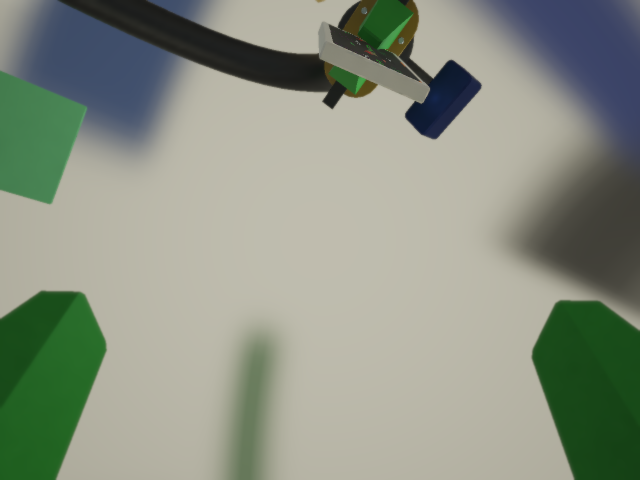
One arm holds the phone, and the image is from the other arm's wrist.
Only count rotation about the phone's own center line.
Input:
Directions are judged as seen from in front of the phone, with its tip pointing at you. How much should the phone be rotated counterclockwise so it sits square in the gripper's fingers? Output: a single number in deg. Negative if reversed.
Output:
-12
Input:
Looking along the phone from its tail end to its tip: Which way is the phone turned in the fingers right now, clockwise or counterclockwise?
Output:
Clockwise
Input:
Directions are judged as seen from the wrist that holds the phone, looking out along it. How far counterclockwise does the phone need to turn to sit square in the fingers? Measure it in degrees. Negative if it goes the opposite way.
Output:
12
